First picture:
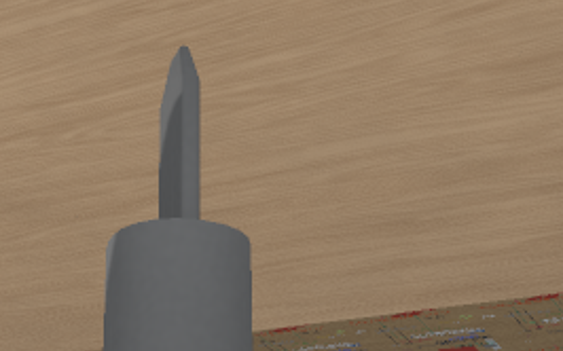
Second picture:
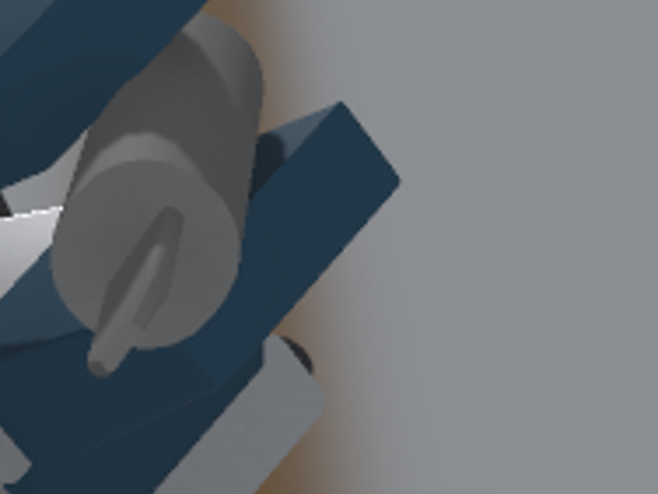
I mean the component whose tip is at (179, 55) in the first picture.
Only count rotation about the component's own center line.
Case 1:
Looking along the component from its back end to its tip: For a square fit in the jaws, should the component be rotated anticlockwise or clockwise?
anticlockwise
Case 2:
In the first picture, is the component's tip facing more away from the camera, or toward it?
away
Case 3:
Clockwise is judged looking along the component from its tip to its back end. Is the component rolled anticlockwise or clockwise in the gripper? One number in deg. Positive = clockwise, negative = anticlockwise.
-17
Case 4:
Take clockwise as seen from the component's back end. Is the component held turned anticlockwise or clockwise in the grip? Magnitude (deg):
clockwise, 17°
